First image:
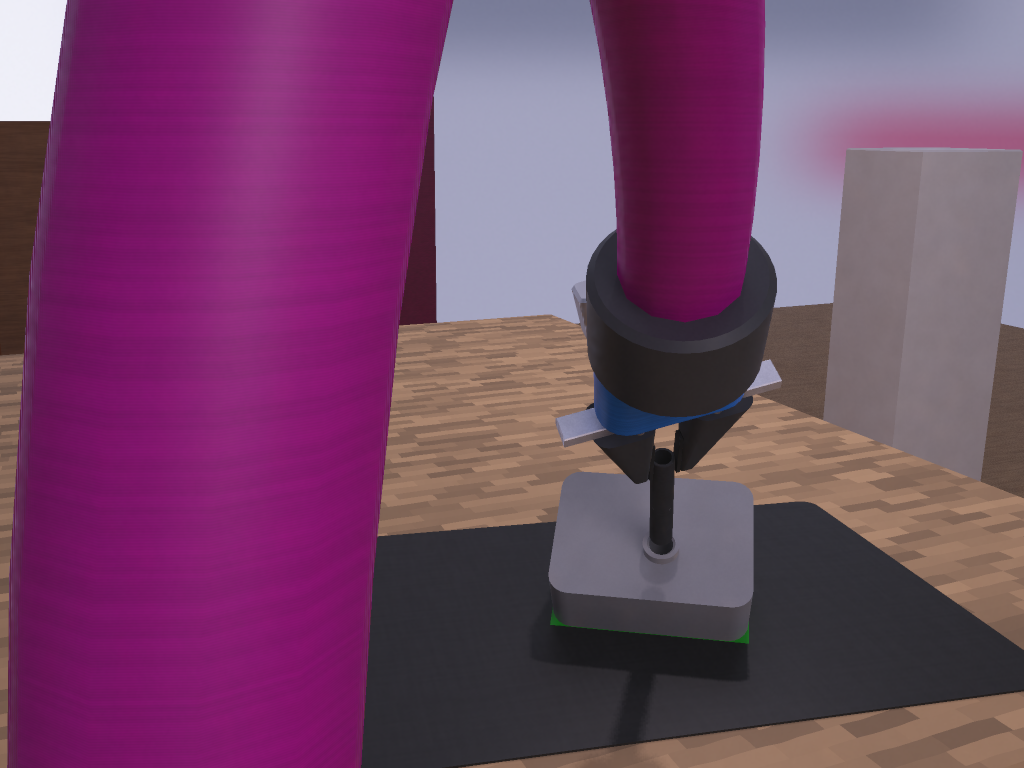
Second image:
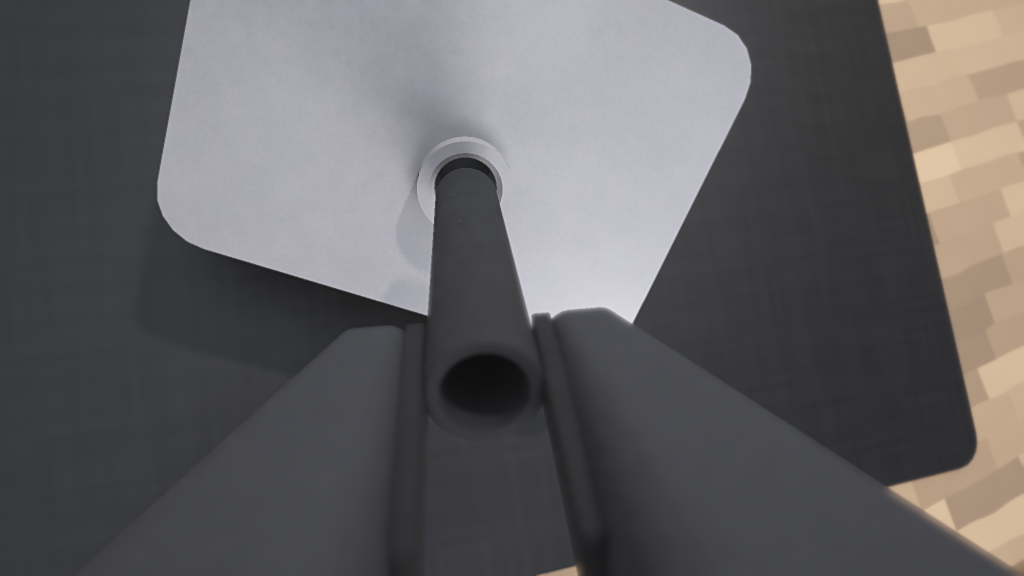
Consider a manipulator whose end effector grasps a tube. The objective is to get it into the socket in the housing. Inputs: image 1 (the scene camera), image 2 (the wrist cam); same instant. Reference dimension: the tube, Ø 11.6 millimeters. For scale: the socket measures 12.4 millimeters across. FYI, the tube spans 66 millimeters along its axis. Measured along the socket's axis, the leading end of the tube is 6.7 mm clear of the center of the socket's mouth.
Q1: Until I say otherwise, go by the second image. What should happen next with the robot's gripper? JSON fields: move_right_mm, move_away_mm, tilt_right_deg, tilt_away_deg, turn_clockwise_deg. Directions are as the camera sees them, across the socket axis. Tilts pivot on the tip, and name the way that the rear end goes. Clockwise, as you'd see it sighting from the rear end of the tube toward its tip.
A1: {"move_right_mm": 0.0, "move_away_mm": 0.2, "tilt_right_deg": 0, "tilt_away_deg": 0, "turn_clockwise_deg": 0}
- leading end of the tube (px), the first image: (661, 535)
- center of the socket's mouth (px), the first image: (661, 543)
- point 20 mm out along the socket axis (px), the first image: (661, 521)
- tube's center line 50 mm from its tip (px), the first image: (662, 477)
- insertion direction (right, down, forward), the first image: [0.10, 0.66, 0.74]
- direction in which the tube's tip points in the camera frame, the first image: [0.10, 0.66, 0.74]
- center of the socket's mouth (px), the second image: (465, 190)
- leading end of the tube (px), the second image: (466, 198)
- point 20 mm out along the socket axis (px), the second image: (468, 221)
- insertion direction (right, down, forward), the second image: [-0.09, -0.40, 0.91]
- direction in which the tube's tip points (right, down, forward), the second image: [-0.09, -0.40, 0.91]
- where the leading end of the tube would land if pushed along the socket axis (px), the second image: (465, 188)
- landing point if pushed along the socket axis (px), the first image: (660, 543)
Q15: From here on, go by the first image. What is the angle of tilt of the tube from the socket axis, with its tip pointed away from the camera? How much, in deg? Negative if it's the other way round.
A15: 0.0
